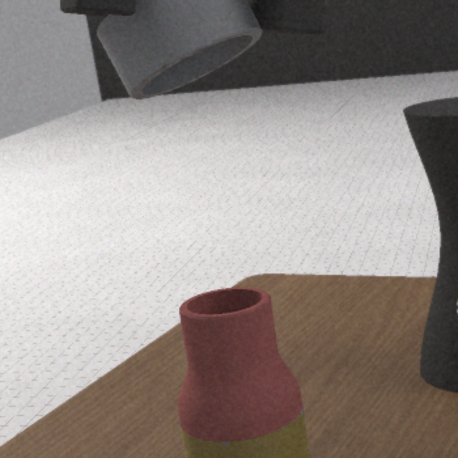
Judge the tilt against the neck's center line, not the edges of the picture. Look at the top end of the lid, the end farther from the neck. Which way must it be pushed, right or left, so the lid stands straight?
Right

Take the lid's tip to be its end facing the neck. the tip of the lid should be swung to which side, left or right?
left

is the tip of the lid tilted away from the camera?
no

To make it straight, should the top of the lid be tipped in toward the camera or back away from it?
It should be tipped 15 degrees in toward the camera.

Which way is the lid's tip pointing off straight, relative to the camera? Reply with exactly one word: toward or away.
toward

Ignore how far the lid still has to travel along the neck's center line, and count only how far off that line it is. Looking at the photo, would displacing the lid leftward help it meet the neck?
Yes

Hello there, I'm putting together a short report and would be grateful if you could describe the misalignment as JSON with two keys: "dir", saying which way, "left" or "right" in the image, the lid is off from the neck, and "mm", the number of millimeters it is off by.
{"dir": "right", "mm": 2}

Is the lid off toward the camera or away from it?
toward
